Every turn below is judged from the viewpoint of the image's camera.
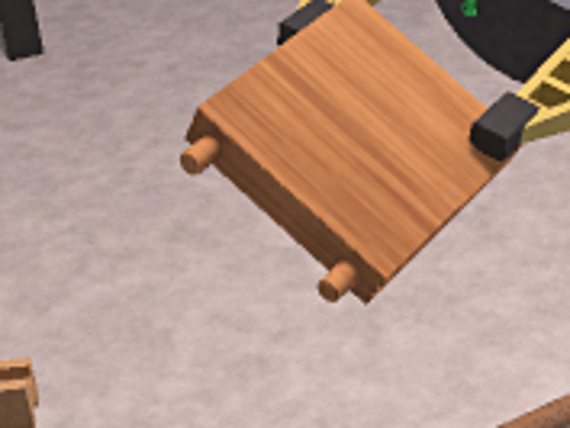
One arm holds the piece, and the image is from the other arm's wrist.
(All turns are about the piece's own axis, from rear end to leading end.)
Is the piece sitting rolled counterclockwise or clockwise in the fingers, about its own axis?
Clockwise
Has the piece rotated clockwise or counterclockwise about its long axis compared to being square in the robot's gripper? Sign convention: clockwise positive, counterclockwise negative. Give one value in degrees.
18
